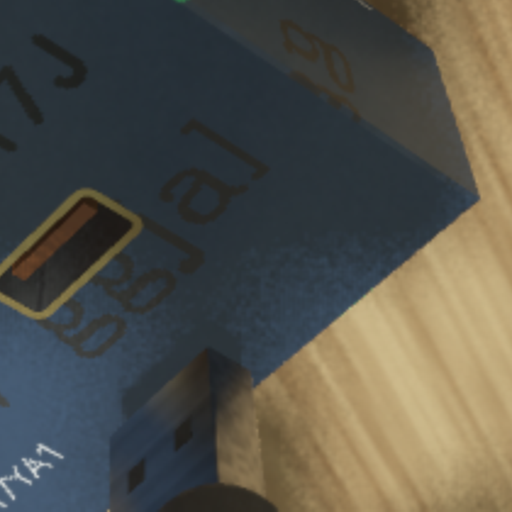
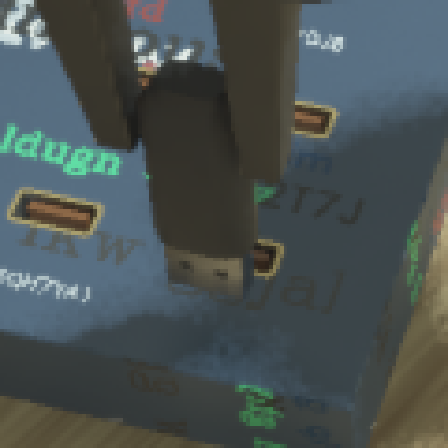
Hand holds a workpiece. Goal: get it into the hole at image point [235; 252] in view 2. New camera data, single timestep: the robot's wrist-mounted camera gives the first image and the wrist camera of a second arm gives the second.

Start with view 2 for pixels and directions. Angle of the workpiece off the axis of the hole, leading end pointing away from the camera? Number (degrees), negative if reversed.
1
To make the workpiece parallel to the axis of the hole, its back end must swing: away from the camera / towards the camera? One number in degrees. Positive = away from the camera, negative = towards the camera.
1
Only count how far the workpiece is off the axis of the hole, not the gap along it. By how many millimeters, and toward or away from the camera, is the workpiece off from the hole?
10.6 mm toward the camera.
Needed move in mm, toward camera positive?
-10.6 mm
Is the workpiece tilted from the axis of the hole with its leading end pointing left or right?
Left
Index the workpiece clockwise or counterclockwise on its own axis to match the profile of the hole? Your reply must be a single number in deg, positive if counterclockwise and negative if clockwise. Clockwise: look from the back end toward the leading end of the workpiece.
0
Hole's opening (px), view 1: (62, 255)
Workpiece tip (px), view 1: (179, 402)
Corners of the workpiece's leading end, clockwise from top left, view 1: (108, 435), (207, 343), (252, 369), (152, 459)
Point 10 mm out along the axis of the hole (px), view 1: (54, 358)
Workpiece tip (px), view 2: (211, 279)
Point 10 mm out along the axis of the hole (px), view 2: (229, 213)
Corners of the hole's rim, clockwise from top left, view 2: (201, 230), (280, 247), (269, 274), (190, 256)
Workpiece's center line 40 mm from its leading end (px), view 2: (193, 107)
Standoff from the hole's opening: 8.7 mm
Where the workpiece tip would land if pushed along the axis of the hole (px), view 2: (217, 312)
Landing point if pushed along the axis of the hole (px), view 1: (177, 312)
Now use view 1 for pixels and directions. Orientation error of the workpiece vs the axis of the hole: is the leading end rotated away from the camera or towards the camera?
Away
